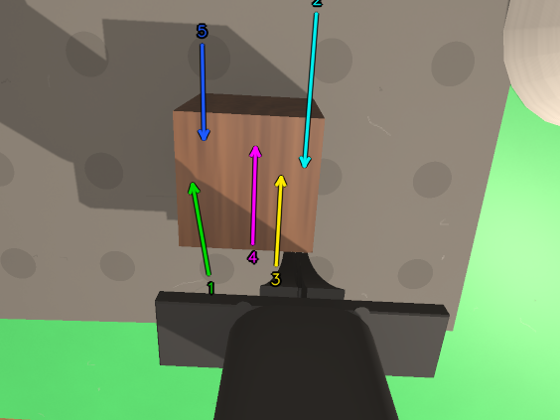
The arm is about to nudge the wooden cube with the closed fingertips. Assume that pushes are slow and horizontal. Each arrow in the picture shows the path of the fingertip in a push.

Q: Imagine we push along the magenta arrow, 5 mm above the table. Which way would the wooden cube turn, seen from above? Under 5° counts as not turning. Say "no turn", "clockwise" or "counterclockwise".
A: no turn
